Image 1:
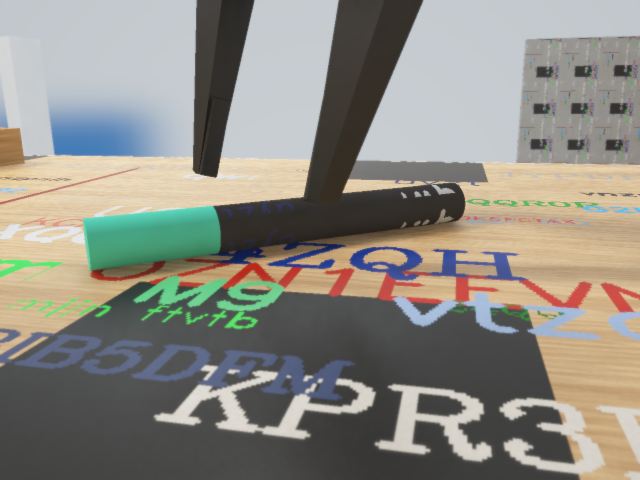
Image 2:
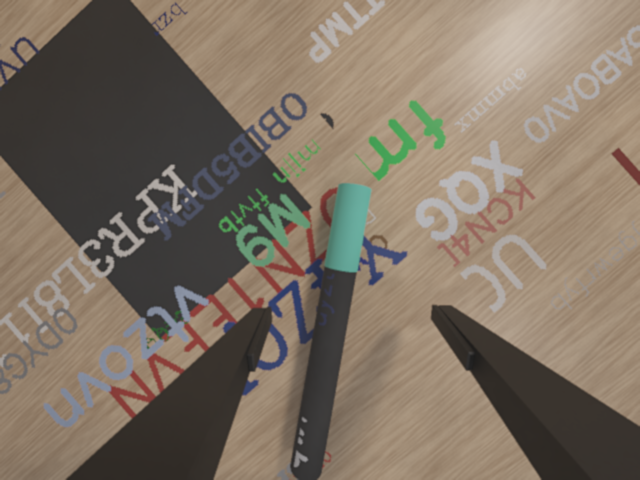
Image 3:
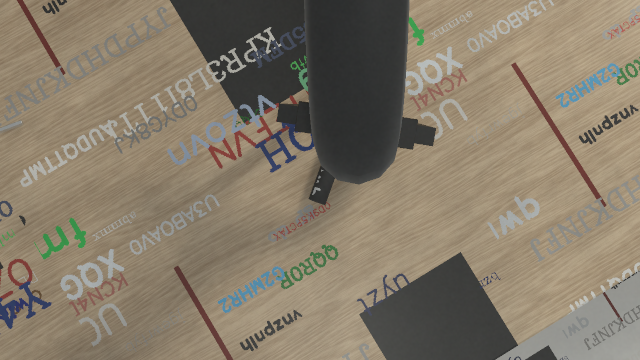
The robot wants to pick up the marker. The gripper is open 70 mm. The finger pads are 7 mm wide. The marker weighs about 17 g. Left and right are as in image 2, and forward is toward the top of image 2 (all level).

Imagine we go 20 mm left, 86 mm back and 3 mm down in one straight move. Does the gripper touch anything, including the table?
No.
